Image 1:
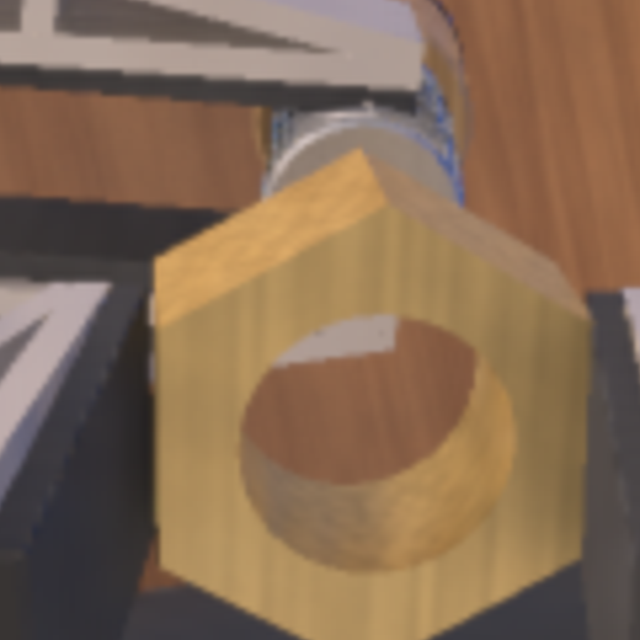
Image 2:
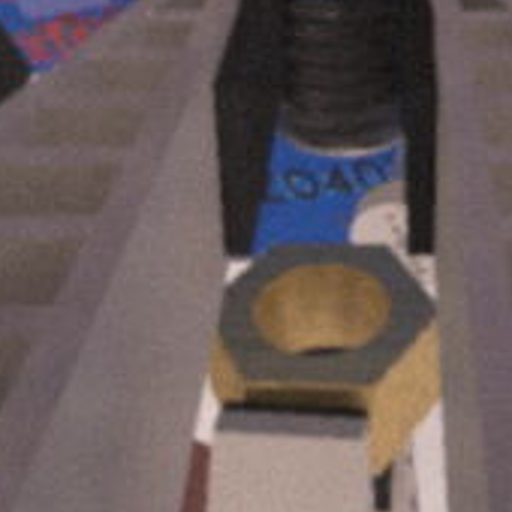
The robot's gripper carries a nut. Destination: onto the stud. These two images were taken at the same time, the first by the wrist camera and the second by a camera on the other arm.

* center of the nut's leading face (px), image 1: [352, 369]
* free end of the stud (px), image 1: [363, 220]
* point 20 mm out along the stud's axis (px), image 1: [364, 306]
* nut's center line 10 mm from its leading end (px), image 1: [370, 425]
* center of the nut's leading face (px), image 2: [321, 307]
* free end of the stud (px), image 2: [345, 127]
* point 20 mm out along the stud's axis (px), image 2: [347, 278]
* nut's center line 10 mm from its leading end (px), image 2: [325, 370]
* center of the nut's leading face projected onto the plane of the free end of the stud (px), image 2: [317, 129]
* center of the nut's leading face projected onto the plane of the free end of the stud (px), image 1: [353, 259]
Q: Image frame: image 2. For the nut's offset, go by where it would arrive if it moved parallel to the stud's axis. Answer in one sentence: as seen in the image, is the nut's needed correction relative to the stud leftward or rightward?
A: Its needed correction is rightward.
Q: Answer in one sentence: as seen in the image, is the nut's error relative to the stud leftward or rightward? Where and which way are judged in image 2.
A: Its error is leftward.
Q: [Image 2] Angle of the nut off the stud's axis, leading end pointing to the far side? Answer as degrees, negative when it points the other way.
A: -6
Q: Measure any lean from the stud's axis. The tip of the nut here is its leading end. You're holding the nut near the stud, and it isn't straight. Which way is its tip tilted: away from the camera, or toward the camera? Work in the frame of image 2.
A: toward
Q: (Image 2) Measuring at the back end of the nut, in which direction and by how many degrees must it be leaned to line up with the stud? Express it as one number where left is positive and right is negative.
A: +2°
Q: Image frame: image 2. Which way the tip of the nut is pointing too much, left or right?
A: It points too much to the left.
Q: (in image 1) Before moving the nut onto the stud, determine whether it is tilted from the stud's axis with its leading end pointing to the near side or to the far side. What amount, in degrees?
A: far side, 1°
